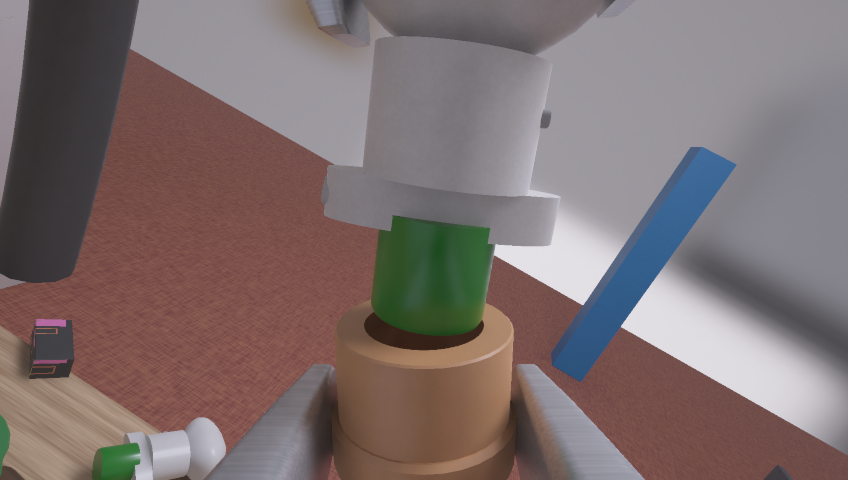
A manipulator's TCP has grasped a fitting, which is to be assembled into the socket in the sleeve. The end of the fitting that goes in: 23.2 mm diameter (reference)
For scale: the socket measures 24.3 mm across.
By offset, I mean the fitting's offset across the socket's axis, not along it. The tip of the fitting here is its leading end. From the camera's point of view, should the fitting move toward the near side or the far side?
Toward the near side.
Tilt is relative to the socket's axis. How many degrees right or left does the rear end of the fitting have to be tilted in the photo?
8° left.
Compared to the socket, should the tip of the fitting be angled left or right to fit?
Right.
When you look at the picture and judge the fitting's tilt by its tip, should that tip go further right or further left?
The tip should go further right.
